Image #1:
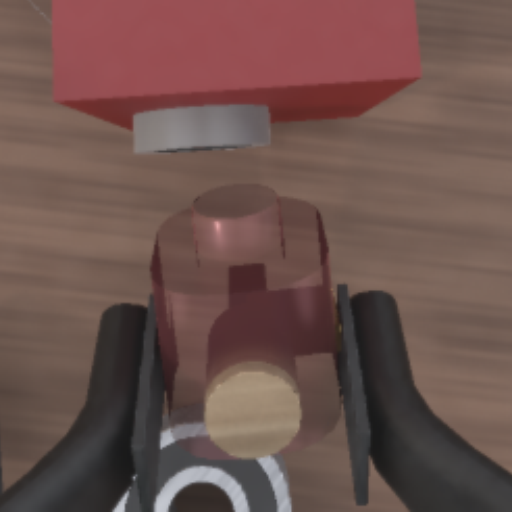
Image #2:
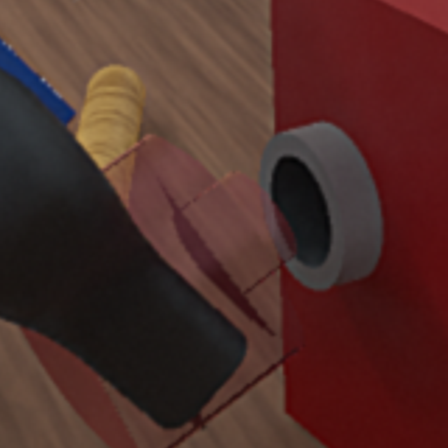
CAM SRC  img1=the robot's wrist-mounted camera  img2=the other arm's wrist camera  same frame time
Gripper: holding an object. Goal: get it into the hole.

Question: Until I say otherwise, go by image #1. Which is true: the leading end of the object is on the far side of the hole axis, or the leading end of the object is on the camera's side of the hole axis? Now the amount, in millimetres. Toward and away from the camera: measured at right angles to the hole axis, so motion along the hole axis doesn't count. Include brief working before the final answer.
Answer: Image #1: tip at (235, 200), hole at (203, 148)
Image #2: tip at (264, 213), hole at (300, 211)
Let g be the gap along the axis, d the offset away from image #1's camera, and s the offset to the right in image #1
s ≈ 4.6 mm
In image #1 it looks 8.2 mm out along the axis: 1.0 g + 0.04 d = 8.2
In image #2 it looks -1.1 mm across the axis (down is positive): 0.85 d + 0.52 s = -1.1
Solving: g = 8.4 mm, d = -4.1 mm
Answer: camera's side, 4.1 mm
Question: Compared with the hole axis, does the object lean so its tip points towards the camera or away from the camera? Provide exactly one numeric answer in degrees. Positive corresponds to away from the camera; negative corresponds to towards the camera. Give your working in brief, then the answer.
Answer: If it were straight, the object would be seen about 91° from end-on
It's seen about 113° from end-on
Its rear end leans 113 - 91 = 22° away from the camera, so its tip points towards the camera
Answer: -22
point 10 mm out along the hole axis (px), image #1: (206, 212)
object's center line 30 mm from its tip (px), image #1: (253, 374)
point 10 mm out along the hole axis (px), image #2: (236, 230)
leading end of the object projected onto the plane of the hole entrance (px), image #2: (318, 197)
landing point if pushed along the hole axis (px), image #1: (231, 145)
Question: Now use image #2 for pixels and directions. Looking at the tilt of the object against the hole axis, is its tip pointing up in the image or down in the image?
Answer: up
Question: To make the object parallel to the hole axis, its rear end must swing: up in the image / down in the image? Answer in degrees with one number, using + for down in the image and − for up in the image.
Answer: -20
